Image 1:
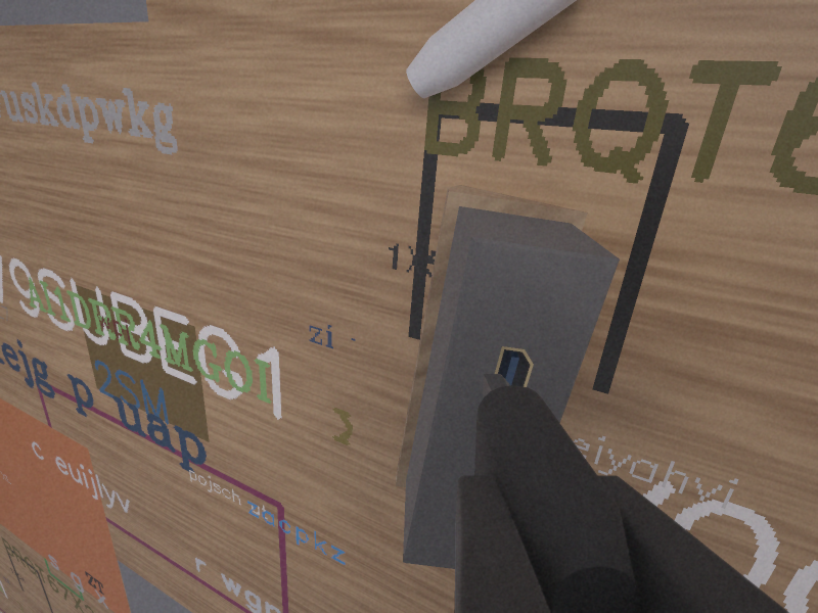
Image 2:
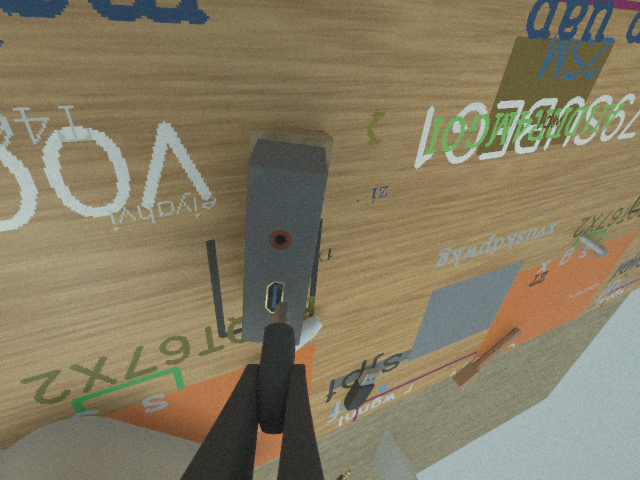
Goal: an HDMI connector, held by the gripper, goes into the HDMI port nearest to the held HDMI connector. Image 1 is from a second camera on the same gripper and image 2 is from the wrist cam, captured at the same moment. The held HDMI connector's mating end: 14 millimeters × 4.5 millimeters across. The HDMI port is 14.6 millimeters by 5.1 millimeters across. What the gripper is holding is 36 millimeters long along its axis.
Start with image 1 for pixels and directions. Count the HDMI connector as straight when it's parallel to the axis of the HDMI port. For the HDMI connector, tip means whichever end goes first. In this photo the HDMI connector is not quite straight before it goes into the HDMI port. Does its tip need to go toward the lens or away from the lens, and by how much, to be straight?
Toward the lens, 10.3°

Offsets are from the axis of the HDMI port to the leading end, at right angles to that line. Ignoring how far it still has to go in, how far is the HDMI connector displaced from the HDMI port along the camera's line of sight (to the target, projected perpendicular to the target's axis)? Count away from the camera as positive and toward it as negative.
-1 mm

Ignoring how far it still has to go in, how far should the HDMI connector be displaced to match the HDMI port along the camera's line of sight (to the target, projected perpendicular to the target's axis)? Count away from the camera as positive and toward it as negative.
+1 mm

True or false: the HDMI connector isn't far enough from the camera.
True

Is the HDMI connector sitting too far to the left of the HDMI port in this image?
Yes

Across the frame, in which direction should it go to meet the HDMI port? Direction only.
right

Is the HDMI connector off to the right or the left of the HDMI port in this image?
The left

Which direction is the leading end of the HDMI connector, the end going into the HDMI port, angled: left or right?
left

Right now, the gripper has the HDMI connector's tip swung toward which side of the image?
Left

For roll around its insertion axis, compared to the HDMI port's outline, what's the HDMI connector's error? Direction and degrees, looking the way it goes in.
Counterclockwise 8.3°

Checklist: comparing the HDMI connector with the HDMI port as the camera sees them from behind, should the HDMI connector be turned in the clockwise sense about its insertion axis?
Yes

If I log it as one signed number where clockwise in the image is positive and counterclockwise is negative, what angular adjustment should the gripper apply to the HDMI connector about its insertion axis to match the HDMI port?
8.3°
